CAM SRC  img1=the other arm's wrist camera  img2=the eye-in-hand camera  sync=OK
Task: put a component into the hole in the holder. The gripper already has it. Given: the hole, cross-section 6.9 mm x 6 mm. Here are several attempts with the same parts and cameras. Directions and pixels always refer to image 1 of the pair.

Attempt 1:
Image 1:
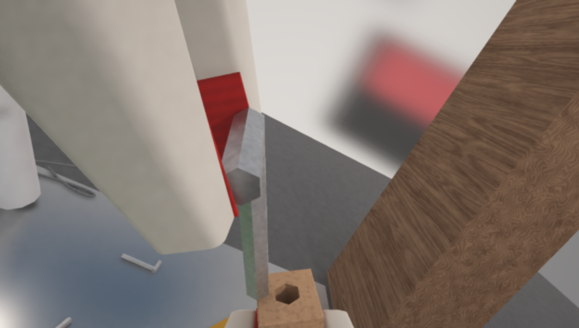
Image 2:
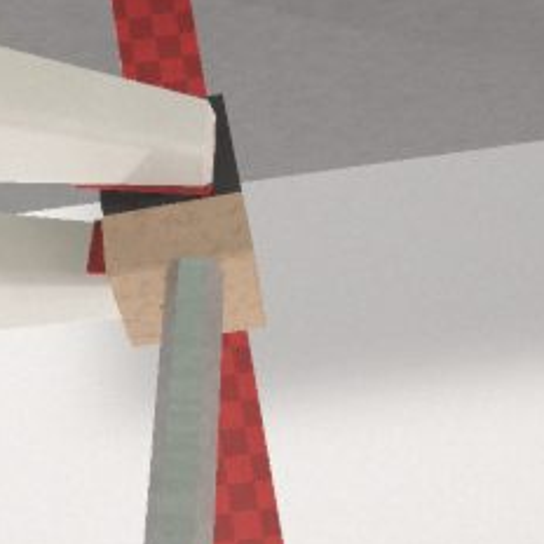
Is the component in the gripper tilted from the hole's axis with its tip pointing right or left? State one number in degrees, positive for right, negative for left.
-1.6

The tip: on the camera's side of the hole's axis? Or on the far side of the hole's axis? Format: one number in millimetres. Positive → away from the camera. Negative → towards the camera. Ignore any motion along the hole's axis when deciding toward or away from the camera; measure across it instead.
1

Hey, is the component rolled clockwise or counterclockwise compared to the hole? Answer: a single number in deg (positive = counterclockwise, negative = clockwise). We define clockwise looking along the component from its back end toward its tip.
-5.6

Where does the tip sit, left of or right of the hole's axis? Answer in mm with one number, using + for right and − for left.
-7

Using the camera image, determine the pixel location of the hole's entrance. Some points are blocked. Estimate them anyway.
x=287, y=293

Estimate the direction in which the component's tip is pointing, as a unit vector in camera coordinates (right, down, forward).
[-0.02, 0.83, 0.55]

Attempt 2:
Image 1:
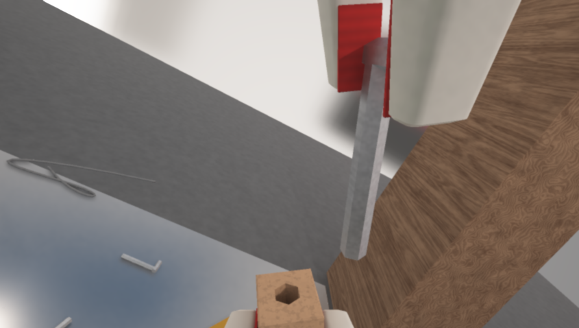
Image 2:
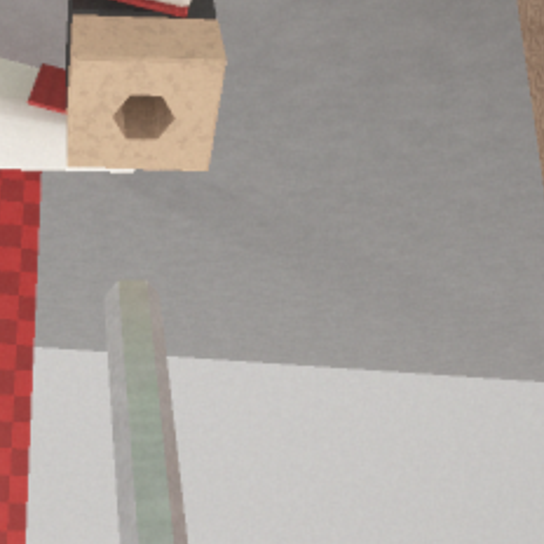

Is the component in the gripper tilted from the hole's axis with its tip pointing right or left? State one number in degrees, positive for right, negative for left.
-4.2

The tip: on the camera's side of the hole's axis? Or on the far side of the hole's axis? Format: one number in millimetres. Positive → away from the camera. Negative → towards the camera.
3

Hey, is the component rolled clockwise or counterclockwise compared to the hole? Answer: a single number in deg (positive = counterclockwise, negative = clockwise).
3.8

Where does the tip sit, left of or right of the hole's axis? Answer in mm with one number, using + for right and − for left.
16

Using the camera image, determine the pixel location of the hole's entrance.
x=287, y=293

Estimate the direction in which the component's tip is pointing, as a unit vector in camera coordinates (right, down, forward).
[-0.05, 0.93, 0.37]

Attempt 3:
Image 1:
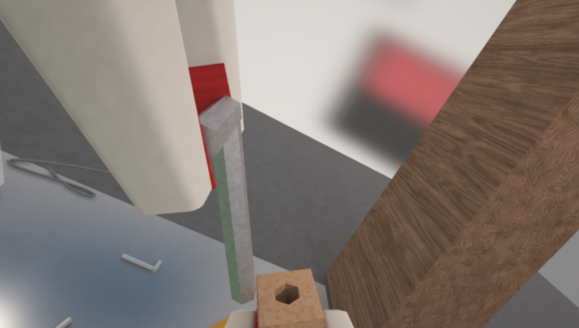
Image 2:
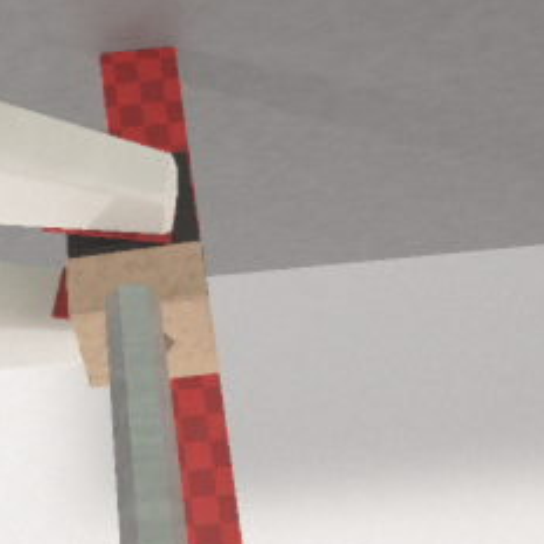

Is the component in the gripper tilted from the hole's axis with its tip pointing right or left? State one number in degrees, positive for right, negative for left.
0.0

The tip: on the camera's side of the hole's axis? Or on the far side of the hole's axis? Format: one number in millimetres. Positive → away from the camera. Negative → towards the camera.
0

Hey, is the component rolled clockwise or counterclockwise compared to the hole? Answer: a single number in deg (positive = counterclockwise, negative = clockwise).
-9.6

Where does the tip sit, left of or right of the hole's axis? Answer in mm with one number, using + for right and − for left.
-11

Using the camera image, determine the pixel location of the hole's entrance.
x=287, y=293

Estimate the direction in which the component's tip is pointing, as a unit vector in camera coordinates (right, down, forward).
[0.03, 0.92, 0.40]

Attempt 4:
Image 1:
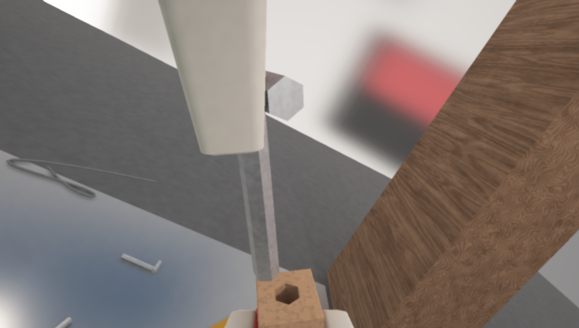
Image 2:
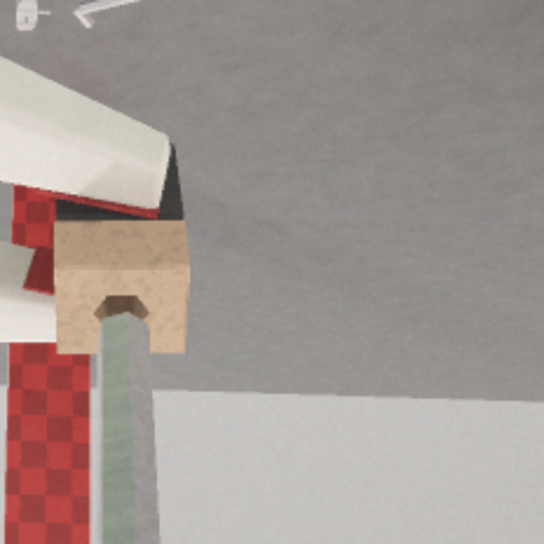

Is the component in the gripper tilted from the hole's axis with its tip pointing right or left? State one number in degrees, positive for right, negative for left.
1.7

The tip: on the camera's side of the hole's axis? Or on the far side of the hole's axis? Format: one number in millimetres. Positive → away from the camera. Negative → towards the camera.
0

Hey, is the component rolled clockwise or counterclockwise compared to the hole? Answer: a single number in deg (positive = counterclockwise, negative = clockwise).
20.4

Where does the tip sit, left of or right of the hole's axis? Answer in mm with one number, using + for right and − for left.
-5

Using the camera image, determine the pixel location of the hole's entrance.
x=287, y=293

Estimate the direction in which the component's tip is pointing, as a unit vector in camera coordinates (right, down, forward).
[0.05, 0.90, 0.43]

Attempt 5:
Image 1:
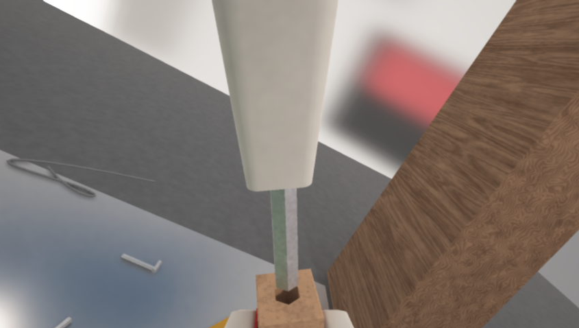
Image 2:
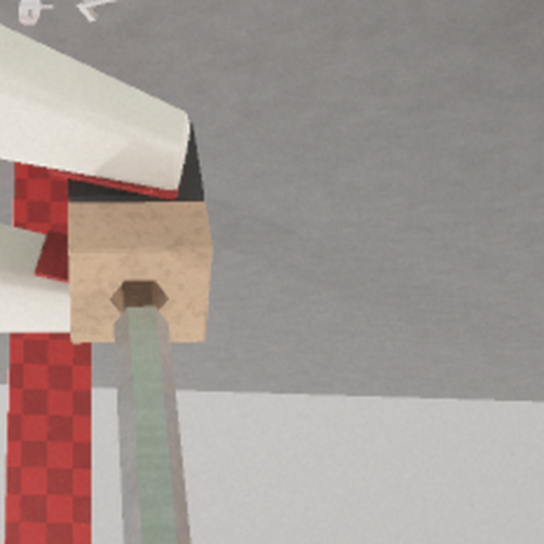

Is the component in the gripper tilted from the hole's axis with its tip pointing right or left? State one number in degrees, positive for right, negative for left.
0.0

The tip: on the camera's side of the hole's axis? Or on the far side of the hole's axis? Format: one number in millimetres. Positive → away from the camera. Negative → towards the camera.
0

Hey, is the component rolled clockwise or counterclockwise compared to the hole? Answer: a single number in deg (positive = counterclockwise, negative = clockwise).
0.0

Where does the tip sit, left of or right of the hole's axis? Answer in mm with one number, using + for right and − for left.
0

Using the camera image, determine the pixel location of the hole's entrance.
x=287, y=293

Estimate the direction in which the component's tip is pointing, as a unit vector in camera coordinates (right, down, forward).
[0.03, 0.92, 0.40]

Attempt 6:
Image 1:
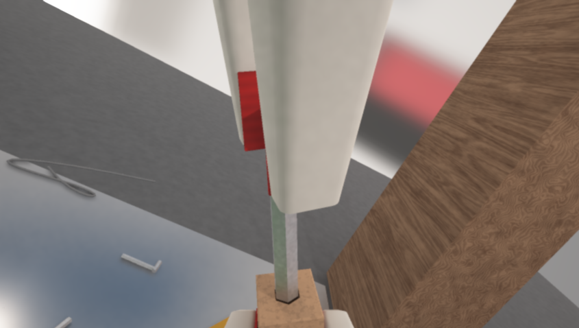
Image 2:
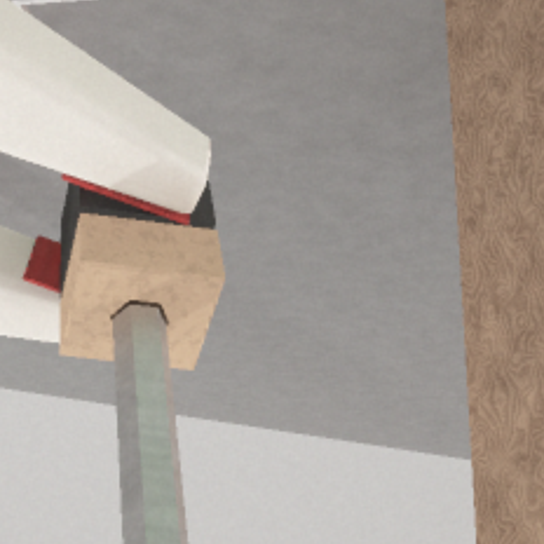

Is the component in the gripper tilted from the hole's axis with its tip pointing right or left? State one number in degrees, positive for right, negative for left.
-0.1

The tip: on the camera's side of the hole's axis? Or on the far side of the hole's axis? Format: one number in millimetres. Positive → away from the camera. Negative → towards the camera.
0

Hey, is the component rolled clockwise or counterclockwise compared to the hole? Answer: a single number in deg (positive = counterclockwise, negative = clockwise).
0.0

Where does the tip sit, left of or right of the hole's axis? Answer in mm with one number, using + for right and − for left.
0

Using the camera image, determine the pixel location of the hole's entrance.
x=287, y=293

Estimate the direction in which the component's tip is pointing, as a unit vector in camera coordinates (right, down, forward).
[0.02, 0.92, 0.40]
